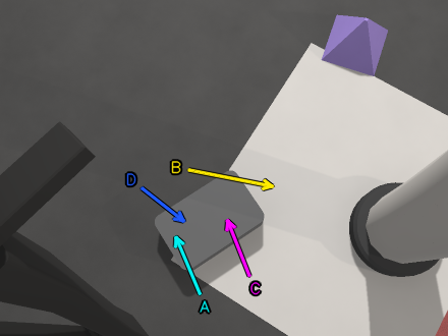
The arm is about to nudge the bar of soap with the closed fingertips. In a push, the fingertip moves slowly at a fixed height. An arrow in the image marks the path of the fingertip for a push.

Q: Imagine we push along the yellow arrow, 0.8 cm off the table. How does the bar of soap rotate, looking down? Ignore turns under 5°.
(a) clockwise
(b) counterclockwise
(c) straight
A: a
